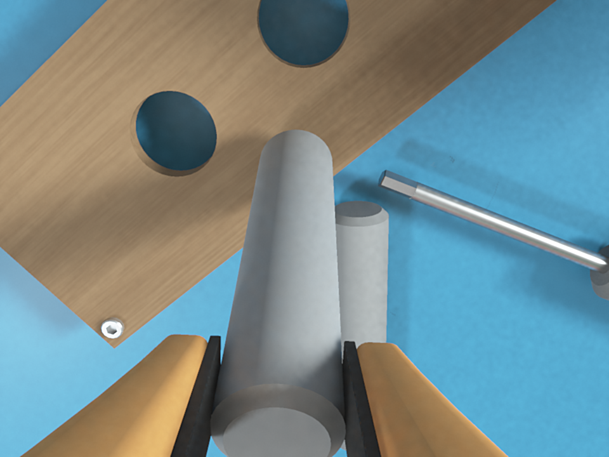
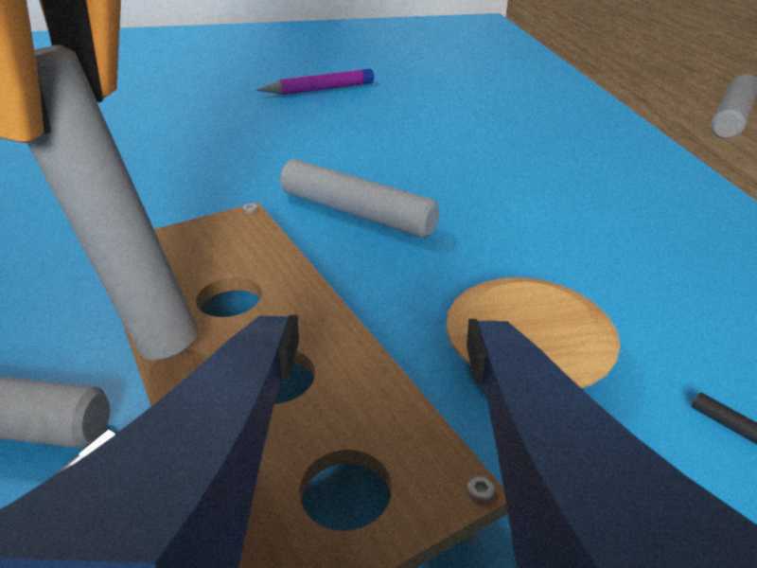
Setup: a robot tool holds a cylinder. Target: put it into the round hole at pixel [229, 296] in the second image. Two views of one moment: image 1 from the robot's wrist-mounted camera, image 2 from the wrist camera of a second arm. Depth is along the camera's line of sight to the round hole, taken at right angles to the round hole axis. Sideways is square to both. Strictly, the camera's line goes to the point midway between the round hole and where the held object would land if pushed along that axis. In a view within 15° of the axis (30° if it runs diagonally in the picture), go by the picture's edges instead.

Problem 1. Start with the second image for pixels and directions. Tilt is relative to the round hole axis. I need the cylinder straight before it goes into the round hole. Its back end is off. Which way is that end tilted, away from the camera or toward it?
Away from the camera.

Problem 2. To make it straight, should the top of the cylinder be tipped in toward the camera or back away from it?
It should be tipped 7 degrees in toward the camera.

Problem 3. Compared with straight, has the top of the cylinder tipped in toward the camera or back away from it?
It has tipped 7 degrees back away from the camera.

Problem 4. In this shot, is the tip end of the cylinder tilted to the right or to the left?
It's tilted to the right.

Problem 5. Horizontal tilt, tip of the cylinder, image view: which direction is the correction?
Left

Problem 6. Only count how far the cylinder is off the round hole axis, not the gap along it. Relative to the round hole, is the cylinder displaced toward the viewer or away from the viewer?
Toward the viewer

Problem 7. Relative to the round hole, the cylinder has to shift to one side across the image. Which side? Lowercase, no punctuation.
right

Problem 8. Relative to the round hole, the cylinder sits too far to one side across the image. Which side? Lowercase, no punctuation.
left

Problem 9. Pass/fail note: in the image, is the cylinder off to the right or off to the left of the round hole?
Off to the left
